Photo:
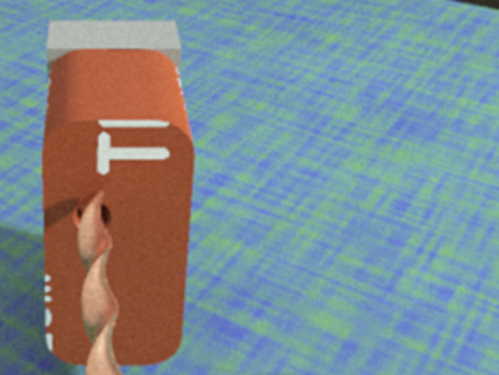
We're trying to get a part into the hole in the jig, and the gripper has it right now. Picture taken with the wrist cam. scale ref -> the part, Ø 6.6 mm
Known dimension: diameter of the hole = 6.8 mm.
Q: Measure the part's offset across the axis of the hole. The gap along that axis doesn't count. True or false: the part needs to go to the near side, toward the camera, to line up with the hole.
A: False

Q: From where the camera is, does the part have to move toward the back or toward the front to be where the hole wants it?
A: back

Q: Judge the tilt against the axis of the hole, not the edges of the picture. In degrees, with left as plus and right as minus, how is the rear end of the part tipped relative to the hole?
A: -2°

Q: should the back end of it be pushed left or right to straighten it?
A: left

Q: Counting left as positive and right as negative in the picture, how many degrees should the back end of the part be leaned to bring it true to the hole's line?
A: 2°

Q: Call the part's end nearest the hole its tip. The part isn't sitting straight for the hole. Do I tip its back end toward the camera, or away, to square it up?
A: Toward

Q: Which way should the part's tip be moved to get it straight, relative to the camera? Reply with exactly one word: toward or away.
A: away

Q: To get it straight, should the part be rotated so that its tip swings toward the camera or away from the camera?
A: Away from the camera
